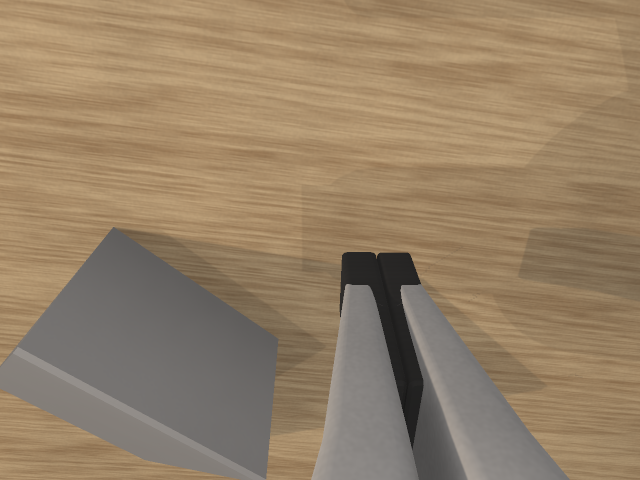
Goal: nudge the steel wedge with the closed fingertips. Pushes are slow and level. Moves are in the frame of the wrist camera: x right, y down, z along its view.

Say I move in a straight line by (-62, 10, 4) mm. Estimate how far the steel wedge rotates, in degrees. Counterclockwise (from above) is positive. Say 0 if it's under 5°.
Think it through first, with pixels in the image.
The push goes from (373, 282) to (91, 327).
In the image, it goes mostly left.
The center of mass is at (135, 376). Projected to the push's height, it's at (119, 412).
The push's line passes above the center of mass.
Pushing left, above the center of mass, turns it counterclockwise.
Answer: 24
